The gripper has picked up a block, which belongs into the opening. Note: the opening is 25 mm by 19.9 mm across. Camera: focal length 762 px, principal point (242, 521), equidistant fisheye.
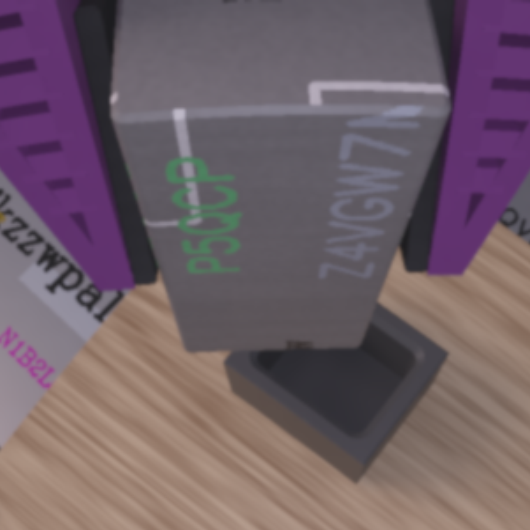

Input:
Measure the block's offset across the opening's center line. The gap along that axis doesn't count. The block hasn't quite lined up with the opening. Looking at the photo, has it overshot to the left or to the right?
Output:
It has overshot to the left.
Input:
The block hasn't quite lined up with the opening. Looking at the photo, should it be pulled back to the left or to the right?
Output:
It should be pulled back to the right.
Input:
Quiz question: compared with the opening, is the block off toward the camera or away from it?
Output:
Toward it
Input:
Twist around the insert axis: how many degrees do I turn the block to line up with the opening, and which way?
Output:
40°, clockwise
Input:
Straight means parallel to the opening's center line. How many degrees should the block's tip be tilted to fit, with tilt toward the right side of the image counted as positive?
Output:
3°
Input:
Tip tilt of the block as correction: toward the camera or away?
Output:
As correction, the tip should be tilted 2° toward the camera.
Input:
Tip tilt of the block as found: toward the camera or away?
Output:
As found, the tip is tilted 2° away from the camera.
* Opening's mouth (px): (337, 355)
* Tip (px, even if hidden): (270, 287)
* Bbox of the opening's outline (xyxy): [252, 281, 421, 435]
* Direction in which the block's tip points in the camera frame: [0.02, 0.10, 1.00]
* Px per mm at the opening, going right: 5.3
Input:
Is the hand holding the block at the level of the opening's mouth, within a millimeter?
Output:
No
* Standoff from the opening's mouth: 43 mm
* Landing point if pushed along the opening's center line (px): (279, 385)
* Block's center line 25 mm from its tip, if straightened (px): (260, 185)
